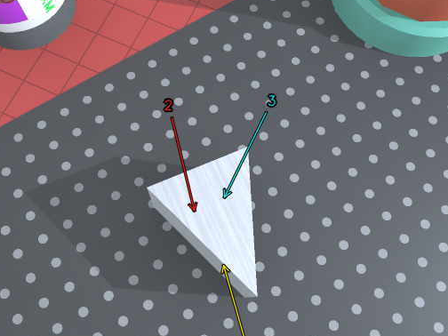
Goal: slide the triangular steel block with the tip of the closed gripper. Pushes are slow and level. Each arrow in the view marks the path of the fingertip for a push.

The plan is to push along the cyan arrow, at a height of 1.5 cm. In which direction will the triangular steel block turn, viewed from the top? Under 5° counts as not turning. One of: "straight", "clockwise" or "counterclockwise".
straight
